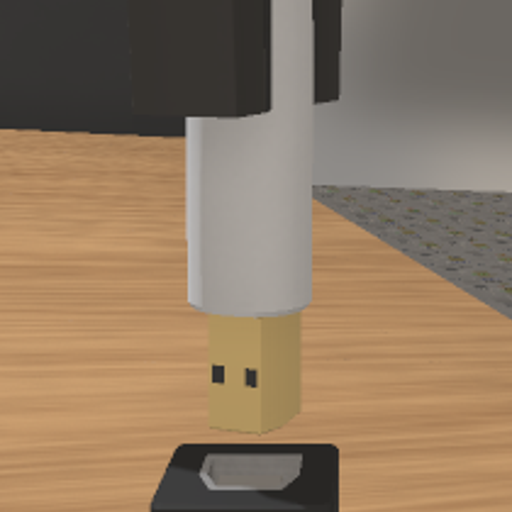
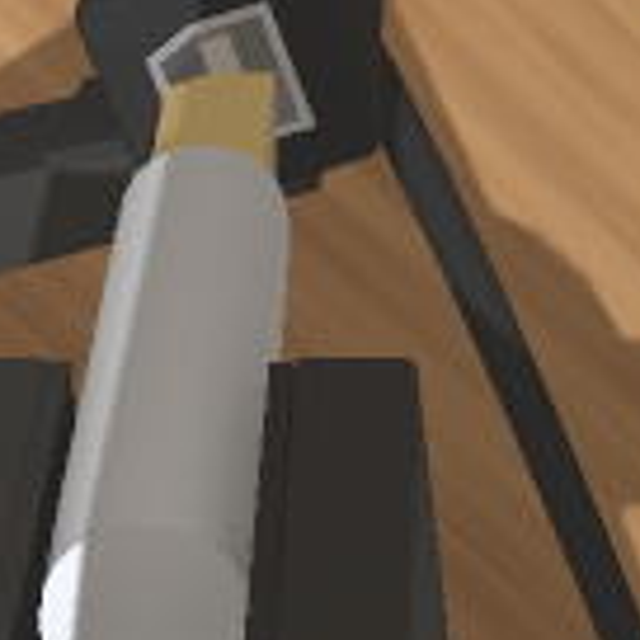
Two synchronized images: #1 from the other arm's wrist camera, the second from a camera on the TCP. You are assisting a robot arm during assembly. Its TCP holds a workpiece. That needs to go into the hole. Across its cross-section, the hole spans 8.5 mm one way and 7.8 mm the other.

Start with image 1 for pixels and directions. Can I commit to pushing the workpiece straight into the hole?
No. Roll the workpiece 19° counterclockwise, as seen from its tail end. Then slide it straight in.
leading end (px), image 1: (250, 420)
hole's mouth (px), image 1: (250, 471)
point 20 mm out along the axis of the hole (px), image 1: (249, 278)
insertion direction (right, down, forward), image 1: [-0.01, 1.00, 0.09]
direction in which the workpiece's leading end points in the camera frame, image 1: [-0.01, 1.00, 0.09]
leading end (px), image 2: (221, 125)
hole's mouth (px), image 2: (227, 83)
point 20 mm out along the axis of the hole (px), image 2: (202, 256)
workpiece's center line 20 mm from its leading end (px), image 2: (194, 311)
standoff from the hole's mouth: 5 mm
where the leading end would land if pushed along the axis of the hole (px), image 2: (227, 83)
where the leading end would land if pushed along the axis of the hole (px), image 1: (250, 471)
